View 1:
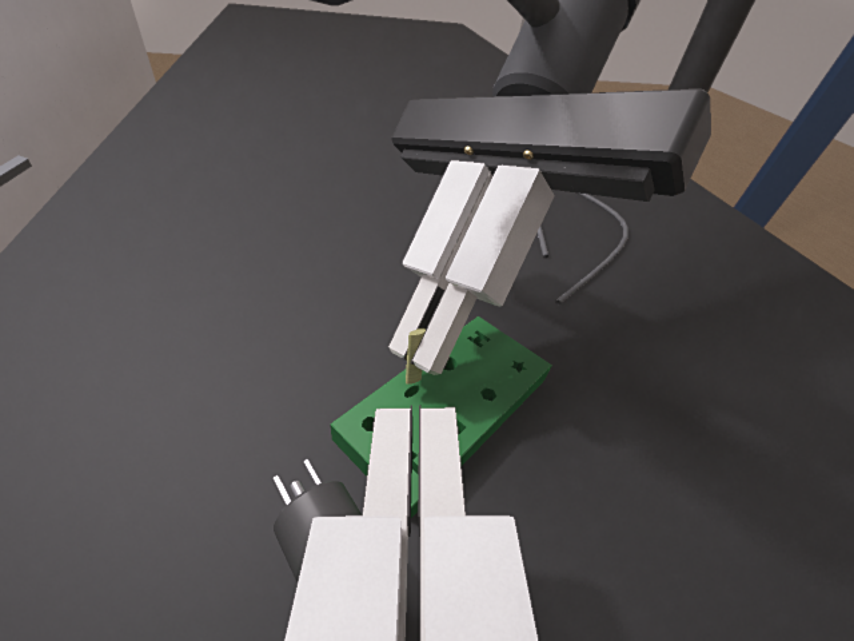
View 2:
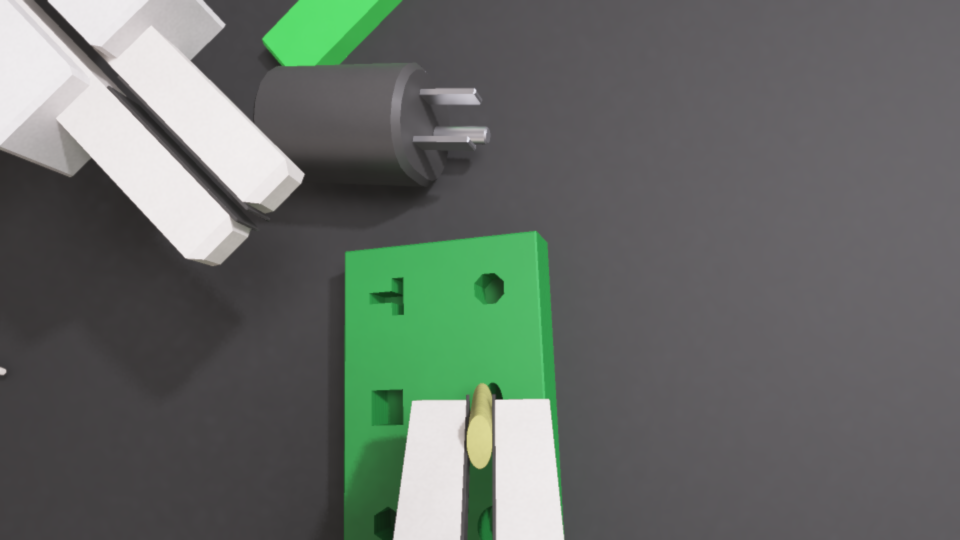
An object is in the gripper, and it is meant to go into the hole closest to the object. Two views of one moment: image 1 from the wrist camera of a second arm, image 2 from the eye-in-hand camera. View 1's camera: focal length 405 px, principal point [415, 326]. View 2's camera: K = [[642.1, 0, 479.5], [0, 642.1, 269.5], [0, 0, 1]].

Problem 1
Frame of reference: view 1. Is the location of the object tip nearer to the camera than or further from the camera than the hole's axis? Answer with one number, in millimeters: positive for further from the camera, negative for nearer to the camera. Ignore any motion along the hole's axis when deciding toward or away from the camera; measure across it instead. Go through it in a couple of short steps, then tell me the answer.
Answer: View 1: tip at [413, 380], hole at [411, 391]
View 2: tip at [482, 405], hole at [493, 404]
Let g be the gap along the axis, d the offset away from view 1's camera, and s the offset to the right in view 1
s ≈ 0.0 mm
In view 1 it looks 5.6 mm out along the axis: 0.6 g + 0.8 d = 5.6
In view 2 it looks 2.6 mm out along the axis: 0.28 g - 0.54 d + 0.8 s = 2.6
Solving: g = 9.3 mm, d = 0.0 mm
So: 0.0
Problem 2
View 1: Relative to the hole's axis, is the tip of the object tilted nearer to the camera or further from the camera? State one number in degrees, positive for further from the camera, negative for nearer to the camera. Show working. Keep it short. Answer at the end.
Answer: Tip at [413, 380]
20 mm back along its center line: [416, 344]
If it were straight, that would be at [417, 353]
The difference has a component of 10.6 px further from the camera
At about 1.53 px/mm, that's 10.6 / 1.53 = 6.9 mm
Its rear end leans asin(6.9 / 20) = 20° that way, so its tip points nearer to the camera
So: -20
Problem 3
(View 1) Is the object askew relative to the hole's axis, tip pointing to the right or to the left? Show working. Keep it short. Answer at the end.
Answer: Tip at [413, 380]
20 mm back along its center line: [416, 344]
If it were straight, that would be at [417, 353]
The difference has a component of 2.4 px to the left
At about 2.09 px/mm, that's 2.4 / 2.09 = 1.1 mm
Its rear end leans asin(1.1 / 20) = 3° that way, so its tip points to the right
So: right
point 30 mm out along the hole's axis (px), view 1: [417, 352]
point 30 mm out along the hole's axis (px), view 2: [452, 408]
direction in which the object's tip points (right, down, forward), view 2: [0.02, -0.05, 1.00]
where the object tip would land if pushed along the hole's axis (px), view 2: [493, 404]
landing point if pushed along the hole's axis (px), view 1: [411, 391]
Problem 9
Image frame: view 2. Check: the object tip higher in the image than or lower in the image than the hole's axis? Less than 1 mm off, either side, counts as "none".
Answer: none
